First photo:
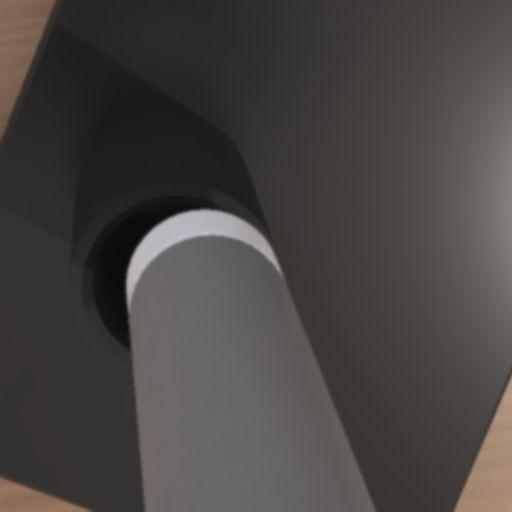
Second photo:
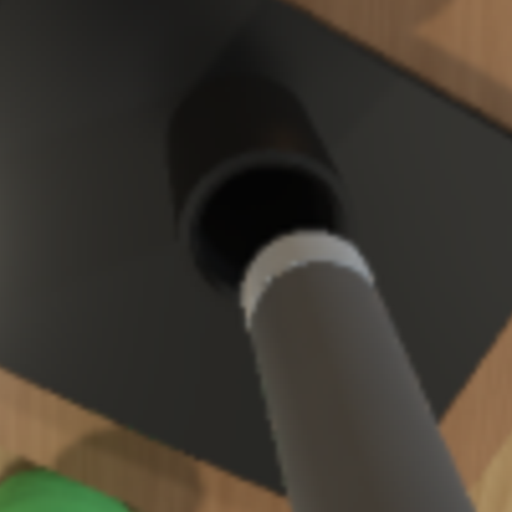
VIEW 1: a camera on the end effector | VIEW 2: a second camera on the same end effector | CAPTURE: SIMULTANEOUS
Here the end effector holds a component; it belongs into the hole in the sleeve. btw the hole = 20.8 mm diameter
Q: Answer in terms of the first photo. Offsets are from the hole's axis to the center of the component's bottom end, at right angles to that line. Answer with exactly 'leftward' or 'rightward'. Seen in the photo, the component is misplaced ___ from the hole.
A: rightward

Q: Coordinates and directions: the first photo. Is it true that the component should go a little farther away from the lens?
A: Yes

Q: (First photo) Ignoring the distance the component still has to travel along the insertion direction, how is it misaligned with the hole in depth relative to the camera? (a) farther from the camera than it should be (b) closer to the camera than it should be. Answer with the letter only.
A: b
